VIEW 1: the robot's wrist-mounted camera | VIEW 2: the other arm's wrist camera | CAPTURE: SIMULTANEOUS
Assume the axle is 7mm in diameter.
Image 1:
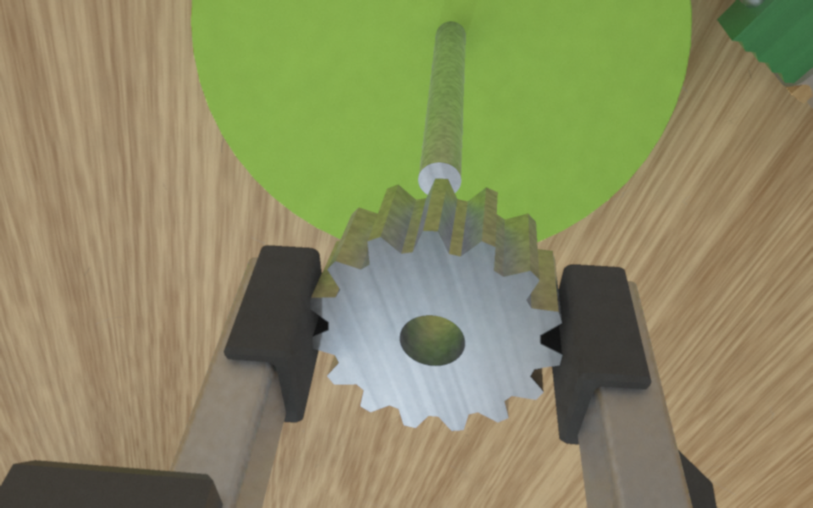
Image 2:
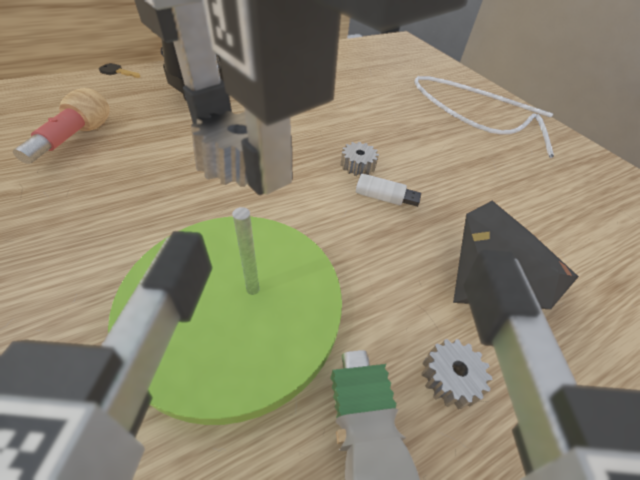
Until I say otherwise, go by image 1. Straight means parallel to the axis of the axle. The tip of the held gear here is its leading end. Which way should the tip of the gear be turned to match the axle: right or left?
Left
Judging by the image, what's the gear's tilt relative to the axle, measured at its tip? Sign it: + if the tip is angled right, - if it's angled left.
3°
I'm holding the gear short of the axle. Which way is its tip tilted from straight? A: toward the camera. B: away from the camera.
B
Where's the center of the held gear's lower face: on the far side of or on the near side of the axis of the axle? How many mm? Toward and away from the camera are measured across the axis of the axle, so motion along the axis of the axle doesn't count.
Near side, 1.6 mm
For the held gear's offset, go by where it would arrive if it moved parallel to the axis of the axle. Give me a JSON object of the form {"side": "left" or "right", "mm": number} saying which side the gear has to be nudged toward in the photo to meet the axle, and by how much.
{"side": "left", "mm": 1.3}
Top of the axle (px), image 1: (439, 180)
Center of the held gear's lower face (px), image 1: (442, 279)
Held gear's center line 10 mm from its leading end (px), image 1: (434, 327)
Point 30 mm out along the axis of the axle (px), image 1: (429, 315)
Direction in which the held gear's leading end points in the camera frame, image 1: [0.14, -0.54, 0.83]
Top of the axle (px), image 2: (241, 213)
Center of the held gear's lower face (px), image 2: (239, 163)
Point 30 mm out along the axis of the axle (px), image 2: (231, 150)
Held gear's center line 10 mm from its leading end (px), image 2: (239, 136)
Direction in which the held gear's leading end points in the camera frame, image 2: [-0.15, 0.74, 0.65]
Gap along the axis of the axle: 25.0 mm
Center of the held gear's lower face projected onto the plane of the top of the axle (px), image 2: (246, 213)
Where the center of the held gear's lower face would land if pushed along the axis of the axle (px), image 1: (448, 172)
